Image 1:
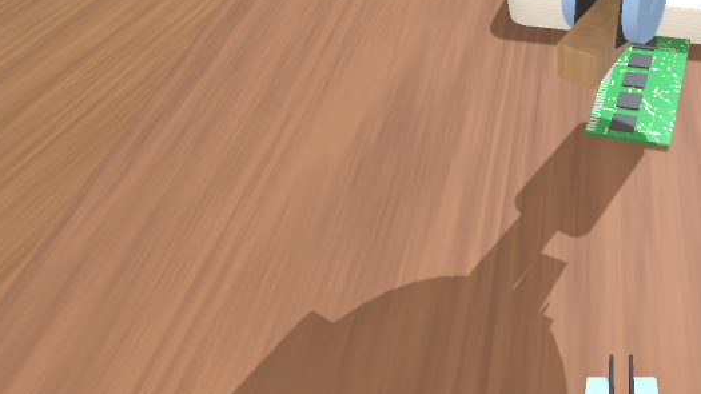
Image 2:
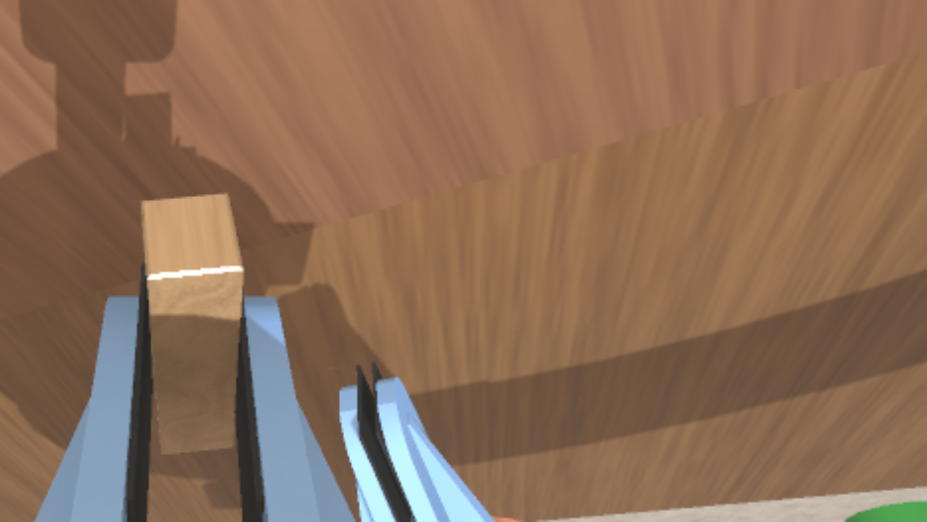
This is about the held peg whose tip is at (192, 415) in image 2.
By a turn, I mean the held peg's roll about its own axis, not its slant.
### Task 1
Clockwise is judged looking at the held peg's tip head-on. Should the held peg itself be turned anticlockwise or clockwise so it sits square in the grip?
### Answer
Anticlockwise
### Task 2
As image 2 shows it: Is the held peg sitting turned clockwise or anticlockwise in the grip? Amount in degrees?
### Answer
Anticlockwise, 6°
